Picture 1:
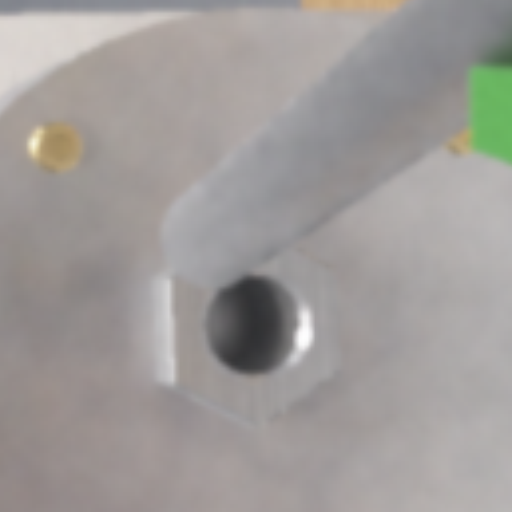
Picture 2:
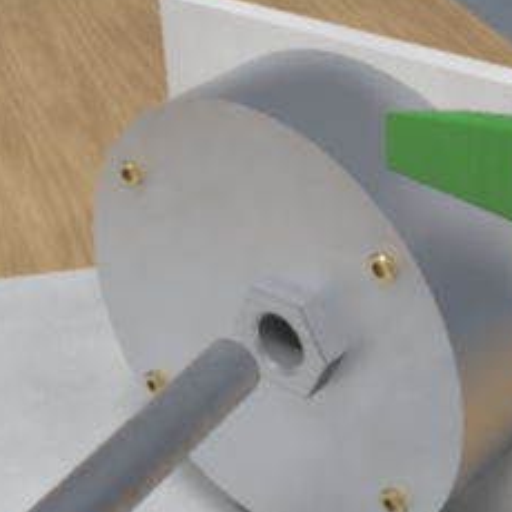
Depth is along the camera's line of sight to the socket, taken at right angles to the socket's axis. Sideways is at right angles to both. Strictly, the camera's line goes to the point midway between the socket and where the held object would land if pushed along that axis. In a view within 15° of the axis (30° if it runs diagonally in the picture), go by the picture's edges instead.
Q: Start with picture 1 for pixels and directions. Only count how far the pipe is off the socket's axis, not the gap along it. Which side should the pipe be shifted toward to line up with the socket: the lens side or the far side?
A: the far side

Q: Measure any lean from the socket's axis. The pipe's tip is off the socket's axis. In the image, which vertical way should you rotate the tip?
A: Up

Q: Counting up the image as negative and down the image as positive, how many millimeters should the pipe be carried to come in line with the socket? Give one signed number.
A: +10.0 mm

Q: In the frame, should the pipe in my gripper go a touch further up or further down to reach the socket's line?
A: down
